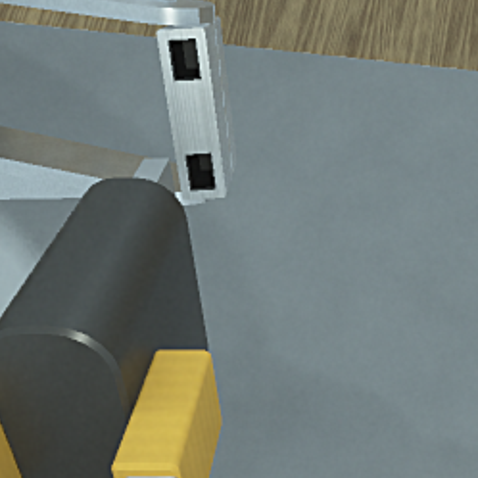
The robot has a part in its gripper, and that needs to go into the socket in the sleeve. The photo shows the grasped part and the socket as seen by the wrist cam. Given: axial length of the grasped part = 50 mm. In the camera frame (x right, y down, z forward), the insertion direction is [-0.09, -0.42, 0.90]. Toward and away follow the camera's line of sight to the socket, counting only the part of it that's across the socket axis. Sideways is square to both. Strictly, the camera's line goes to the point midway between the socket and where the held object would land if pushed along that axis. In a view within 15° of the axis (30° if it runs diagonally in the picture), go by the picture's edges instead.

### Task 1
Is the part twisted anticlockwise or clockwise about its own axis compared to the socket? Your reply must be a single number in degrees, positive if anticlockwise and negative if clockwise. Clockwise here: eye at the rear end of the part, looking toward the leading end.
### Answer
-2
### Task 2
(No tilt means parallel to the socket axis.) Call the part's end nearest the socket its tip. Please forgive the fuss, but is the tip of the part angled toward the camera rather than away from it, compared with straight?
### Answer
Yes
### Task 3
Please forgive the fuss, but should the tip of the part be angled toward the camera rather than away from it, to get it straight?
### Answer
No
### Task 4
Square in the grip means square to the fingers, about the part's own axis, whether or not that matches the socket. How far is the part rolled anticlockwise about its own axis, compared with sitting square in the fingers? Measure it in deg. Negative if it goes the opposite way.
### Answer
0
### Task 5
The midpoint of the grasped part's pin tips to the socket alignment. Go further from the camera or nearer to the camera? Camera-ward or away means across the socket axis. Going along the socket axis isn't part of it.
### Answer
Nearer
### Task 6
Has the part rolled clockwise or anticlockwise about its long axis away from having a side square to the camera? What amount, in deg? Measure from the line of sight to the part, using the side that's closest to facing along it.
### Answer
Anticlockwise, 28°
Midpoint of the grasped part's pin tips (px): [171, 234]
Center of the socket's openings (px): [192, 117]
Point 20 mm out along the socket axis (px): [177, 140]
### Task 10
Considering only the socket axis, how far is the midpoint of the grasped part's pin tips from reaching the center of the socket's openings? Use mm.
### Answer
Hard to tell from nearly end-on: roughly 19 to 36 mm. A side view would help.
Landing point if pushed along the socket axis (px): [195, 183]
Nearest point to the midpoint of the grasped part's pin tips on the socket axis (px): [167, 155]
